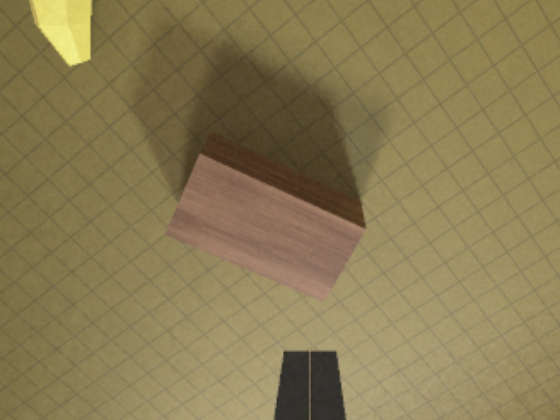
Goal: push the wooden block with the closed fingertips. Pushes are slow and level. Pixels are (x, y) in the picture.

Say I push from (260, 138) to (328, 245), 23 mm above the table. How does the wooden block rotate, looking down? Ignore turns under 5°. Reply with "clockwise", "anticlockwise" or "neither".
clockwise
